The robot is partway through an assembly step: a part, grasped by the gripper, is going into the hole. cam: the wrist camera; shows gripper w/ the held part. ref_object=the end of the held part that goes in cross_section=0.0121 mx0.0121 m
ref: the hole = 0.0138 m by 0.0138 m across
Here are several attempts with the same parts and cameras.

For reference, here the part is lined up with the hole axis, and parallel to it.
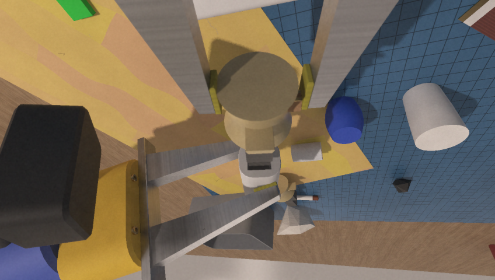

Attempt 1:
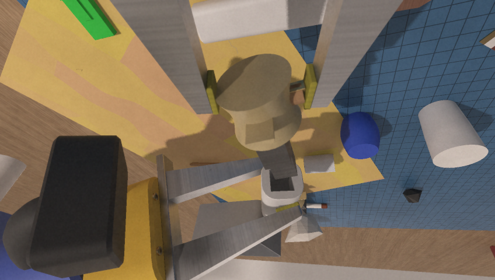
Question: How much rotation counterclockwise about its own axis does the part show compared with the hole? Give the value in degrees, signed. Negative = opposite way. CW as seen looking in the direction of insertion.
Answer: 0

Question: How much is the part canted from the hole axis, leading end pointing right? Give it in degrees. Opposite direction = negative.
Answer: 18

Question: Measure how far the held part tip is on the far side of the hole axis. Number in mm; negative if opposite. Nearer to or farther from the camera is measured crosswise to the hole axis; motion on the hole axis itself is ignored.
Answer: 1.4
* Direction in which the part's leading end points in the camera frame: [0.33, 0.62, 0.71]

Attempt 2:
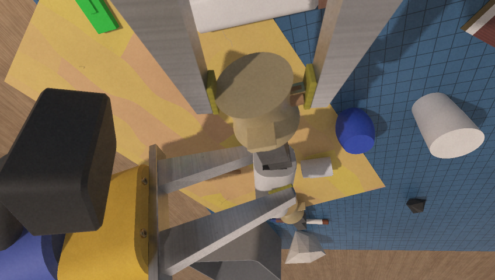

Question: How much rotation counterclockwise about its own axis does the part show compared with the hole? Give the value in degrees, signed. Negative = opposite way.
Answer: 0

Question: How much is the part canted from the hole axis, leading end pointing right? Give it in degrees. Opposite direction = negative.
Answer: 12

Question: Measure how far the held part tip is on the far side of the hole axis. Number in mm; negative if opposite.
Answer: -1.8
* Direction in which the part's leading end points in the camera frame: [0.29, 0.52, 0.80]

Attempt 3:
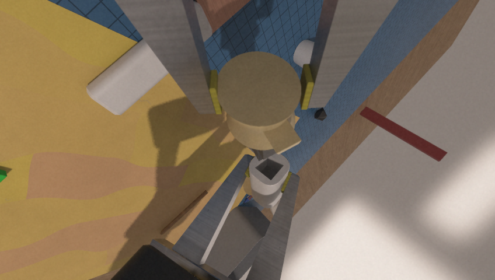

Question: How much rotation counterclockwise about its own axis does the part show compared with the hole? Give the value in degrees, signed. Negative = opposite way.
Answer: -22

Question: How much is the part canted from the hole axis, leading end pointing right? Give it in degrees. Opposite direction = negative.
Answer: 2

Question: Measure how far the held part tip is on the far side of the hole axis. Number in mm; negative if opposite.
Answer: 1.5
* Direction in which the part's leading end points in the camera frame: [0.10, 0.39, 0.92]

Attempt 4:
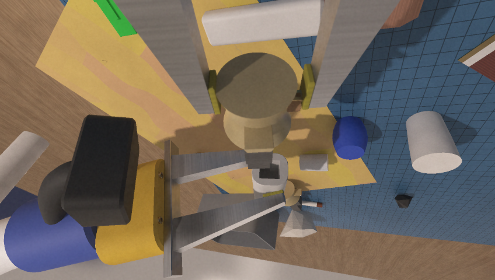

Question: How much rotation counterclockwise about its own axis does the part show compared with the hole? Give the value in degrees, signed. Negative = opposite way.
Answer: 5

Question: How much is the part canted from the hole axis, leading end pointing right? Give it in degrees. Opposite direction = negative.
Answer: 0

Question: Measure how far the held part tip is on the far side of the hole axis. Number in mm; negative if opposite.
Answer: -5.7
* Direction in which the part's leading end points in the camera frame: [0.06, 0.52, 0.85]

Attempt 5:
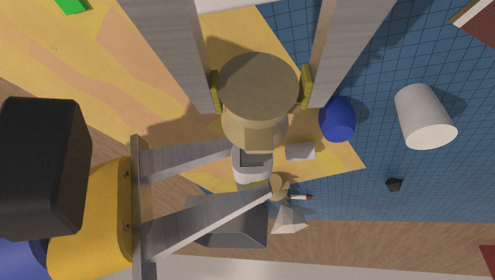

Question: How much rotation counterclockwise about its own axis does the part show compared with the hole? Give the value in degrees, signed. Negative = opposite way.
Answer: 0

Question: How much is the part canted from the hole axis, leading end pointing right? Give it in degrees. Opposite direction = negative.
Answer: -3

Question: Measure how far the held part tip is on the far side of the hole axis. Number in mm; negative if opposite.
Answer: -2.1
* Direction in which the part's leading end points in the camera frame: [-0.01, 0.49, 0.87]

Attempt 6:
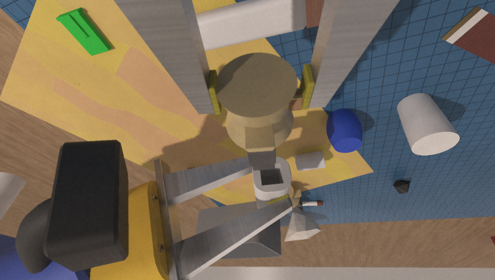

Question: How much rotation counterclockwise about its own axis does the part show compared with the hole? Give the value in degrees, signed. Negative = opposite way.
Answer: -3

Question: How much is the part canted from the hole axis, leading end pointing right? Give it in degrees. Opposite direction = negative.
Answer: 2

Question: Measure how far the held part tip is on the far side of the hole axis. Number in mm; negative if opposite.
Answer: -0.3
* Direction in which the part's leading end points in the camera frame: [0.11, 0.54, 0.84]

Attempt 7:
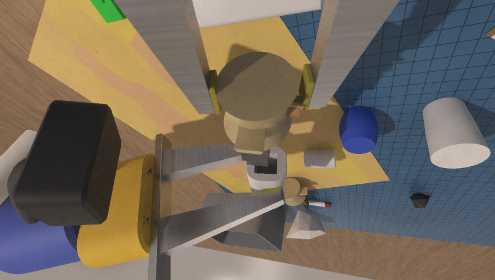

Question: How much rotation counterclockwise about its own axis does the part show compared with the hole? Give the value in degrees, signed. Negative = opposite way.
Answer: -4

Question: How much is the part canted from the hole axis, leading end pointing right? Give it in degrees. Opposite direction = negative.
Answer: -2

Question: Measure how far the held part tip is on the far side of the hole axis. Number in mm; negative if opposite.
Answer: 0.5
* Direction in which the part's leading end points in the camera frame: [0.06, 0.49, 0.87]
